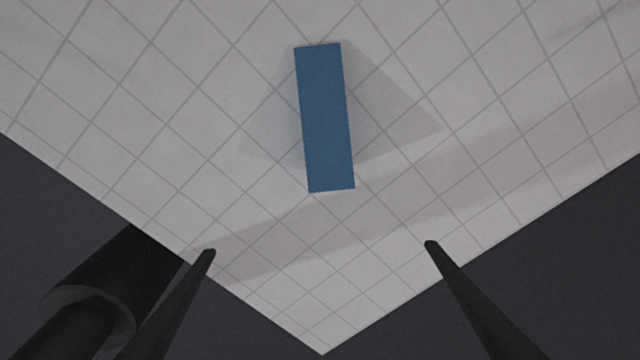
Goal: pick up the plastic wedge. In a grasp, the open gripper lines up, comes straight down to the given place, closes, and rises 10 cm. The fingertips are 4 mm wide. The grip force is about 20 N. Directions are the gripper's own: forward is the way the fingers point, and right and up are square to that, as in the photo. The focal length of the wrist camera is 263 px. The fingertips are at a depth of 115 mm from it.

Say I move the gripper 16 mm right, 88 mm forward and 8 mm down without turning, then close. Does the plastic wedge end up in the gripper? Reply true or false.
false
